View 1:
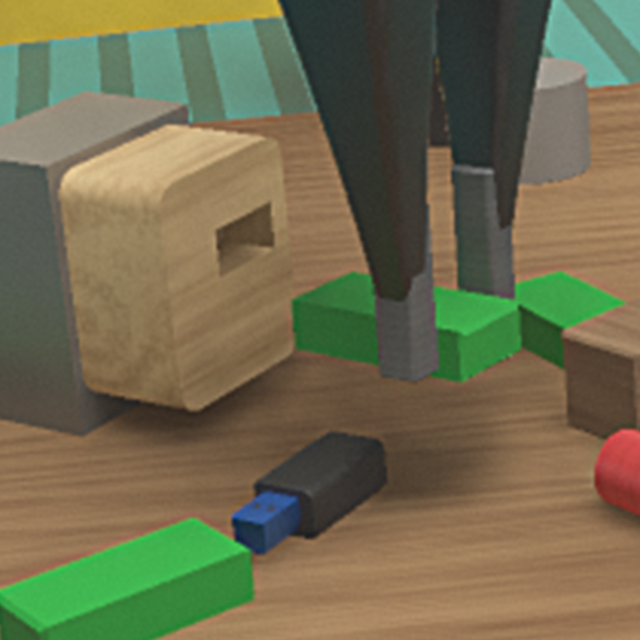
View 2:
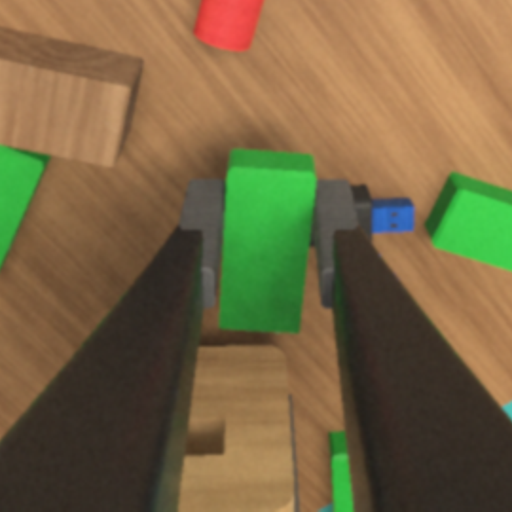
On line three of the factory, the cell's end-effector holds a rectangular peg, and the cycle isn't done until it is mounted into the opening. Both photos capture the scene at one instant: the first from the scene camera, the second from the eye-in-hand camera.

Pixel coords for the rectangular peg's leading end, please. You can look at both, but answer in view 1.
(320, 308)
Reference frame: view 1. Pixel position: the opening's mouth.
(245, 239)
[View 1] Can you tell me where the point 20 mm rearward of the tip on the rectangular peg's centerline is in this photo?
(396, 323)
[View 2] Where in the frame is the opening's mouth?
(186, 436)
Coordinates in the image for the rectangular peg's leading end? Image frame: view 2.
(259, 318)
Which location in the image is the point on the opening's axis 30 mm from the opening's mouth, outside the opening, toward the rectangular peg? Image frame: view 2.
(181, 342)
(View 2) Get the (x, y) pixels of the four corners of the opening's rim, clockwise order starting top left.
(151, 419), (225, 418), (224, 455), (144, 456)
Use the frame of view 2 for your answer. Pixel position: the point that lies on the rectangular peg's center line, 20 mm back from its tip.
(264, 250)
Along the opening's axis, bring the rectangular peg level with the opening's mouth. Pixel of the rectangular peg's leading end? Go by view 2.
(260, 421)
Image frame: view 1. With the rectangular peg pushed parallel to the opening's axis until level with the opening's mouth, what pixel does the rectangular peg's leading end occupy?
(193, 287)
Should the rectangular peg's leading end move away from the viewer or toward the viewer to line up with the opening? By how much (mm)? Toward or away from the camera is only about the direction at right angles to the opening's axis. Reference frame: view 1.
Away, 15.5 mm
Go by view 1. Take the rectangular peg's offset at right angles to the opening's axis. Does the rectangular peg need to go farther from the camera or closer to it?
Farther from the camera, by 15.5 mm.
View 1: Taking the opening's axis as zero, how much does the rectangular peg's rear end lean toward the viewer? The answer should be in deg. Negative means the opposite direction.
4.2
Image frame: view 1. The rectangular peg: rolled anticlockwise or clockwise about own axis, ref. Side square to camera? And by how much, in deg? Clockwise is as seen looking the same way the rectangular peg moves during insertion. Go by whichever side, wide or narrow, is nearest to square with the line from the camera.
Anticlockwise, 24.7 deg
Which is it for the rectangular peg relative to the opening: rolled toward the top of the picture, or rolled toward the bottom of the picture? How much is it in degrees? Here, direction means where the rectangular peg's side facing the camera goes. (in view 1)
Up, 1.7 deg
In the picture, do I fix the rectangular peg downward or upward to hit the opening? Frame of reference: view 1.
Fix it upward in the picture.
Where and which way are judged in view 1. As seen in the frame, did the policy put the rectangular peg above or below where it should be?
Below
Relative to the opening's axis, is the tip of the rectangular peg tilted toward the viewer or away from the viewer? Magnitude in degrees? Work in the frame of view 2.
Away, 1.1 deg
